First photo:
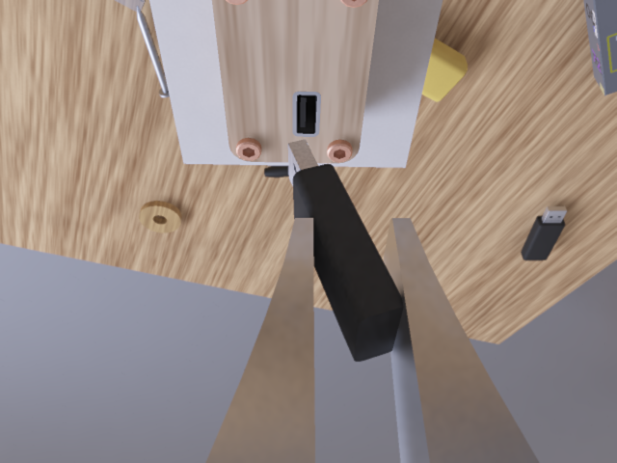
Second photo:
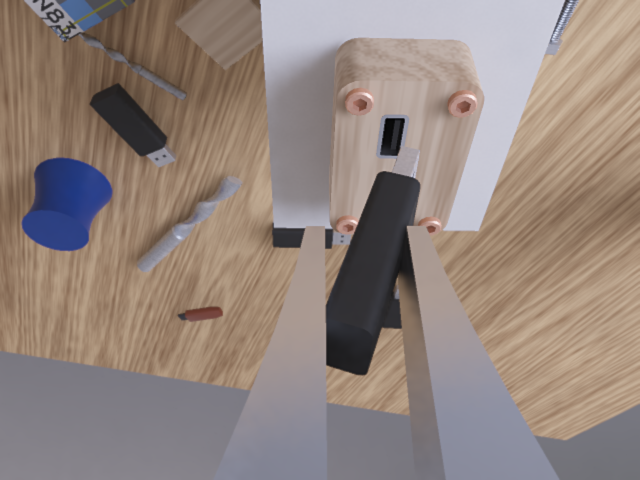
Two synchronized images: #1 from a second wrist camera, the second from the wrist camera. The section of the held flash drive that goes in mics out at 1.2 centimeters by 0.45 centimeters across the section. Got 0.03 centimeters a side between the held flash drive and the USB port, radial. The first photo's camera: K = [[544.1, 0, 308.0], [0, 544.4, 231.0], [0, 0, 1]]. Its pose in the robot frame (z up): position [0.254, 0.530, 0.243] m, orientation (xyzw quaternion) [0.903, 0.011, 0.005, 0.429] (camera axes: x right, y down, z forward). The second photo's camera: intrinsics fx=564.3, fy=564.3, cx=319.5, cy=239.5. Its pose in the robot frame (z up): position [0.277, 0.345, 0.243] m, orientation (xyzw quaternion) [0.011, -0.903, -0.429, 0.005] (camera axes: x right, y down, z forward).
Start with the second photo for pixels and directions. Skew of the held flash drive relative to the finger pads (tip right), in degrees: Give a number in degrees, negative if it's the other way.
19
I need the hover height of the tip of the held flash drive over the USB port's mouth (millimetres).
13.6
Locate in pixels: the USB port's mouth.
(392, 137)
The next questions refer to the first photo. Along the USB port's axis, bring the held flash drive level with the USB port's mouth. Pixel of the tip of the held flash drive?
(297, 123)
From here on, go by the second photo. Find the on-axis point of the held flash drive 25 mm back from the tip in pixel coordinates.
(380, 243)
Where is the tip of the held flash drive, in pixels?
(407, 166)
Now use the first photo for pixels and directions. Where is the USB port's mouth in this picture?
(306, 114)
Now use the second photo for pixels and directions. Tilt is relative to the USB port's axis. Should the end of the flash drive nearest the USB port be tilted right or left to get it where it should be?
left
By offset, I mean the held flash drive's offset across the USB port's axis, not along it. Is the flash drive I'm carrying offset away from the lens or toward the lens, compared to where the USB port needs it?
It's offset toward the lens.
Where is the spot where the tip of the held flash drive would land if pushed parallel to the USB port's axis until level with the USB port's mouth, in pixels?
(402, 129)
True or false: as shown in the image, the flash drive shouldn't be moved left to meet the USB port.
False
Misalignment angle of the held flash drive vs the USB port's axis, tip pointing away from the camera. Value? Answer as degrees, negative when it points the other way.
4
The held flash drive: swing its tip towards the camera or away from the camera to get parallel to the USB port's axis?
towards
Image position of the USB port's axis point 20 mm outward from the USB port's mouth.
(399, 193)
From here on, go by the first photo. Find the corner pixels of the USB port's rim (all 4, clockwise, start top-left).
(296, 94), (317, 94), (315, 133), (296, 133)
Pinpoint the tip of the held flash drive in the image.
(296, 158)
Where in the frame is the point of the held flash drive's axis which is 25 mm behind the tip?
(331, 233)
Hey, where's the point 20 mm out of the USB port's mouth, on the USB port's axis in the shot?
(306, 169)
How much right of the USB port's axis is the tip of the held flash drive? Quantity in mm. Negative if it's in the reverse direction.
-2.3
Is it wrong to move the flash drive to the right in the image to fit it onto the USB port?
No
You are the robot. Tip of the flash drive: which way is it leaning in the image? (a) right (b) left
b
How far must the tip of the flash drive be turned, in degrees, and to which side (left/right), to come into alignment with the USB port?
19 degrees, right
